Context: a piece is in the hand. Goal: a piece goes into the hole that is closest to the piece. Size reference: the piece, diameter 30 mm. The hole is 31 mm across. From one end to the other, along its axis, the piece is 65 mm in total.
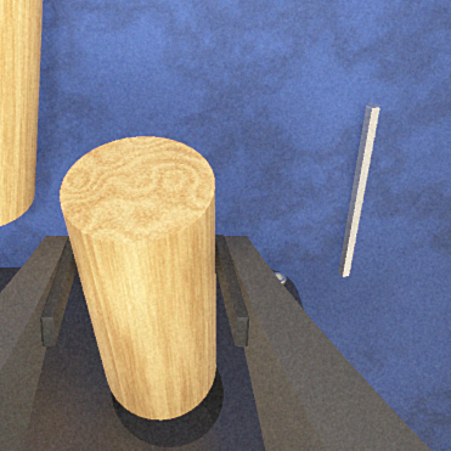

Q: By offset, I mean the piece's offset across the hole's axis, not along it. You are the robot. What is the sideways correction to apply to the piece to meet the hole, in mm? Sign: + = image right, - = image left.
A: +2.0 mm
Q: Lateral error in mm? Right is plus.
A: -2.0 mm
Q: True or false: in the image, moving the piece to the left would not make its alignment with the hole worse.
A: False
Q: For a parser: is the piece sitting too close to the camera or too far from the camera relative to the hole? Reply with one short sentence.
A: It is too far from the camera.
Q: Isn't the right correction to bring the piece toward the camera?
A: Yes
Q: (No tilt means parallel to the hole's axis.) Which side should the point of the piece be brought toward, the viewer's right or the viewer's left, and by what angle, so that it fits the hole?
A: The viewer's left, 4°
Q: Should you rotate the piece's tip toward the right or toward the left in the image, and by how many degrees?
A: Toward the left, 4°
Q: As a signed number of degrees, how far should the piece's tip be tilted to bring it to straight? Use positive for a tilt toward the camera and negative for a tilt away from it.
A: +5°
